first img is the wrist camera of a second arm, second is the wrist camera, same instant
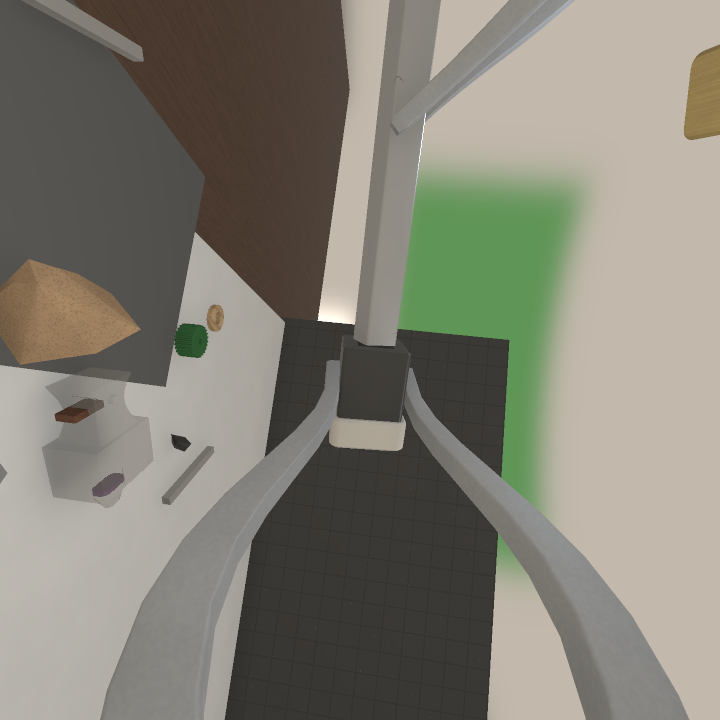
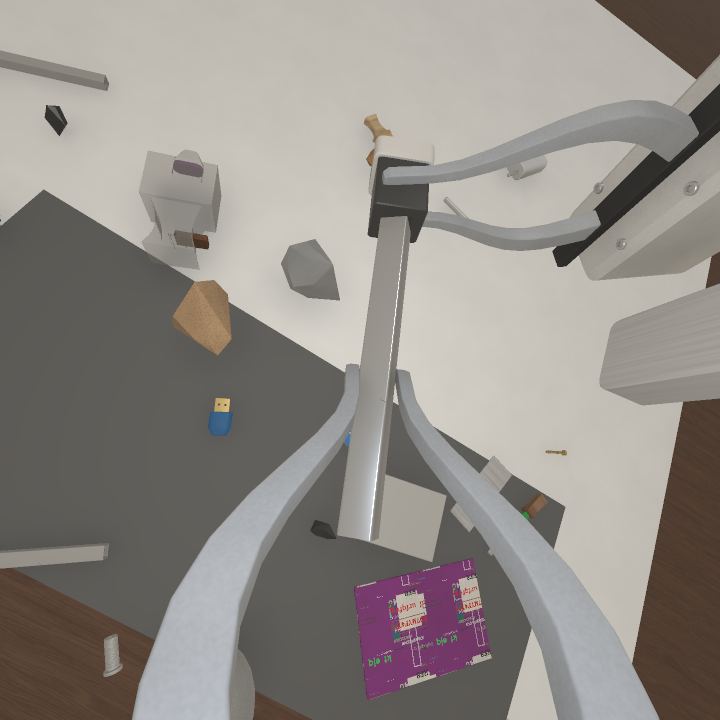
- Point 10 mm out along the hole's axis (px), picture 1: (378,311)
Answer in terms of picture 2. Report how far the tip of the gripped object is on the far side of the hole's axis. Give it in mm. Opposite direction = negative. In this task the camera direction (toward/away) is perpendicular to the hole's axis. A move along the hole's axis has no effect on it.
0.3
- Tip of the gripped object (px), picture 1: (374,342)
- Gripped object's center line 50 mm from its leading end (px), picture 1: (395,164)
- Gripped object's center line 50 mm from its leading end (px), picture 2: (380,350)
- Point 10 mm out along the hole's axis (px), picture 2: (394,247)
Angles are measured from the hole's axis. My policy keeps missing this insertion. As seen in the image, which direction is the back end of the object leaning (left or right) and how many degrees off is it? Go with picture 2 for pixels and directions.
Left, 2 degrees
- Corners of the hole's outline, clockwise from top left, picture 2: (384,212), (413,217), (407,235), (379,231)
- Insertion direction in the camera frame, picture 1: [-0.11, 0.96, 0.25]
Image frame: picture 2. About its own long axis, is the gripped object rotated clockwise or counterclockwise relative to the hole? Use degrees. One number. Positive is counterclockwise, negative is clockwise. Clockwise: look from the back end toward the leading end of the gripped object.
21
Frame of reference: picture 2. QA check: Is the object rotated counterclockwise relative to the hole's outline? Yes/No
Yes
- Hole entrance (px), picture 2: (396,224)
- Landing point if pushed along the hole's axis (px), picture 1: (373,343)
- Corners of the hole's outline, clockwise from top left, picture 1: (356,338), (389,341), (394,349), (358,345)
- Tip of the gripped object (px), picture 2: (395,226)
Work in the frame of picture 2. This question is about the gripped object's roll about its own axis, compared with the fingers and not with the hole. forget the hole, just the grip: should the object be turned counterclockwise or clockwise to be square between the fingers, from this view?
clockwise
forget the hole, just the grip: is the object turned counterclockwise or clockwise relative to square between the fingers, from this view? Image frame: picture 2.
counterclockwise
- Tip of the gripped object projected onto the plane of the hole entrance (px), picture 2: (395,225)
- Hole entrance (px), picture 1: (374,343)
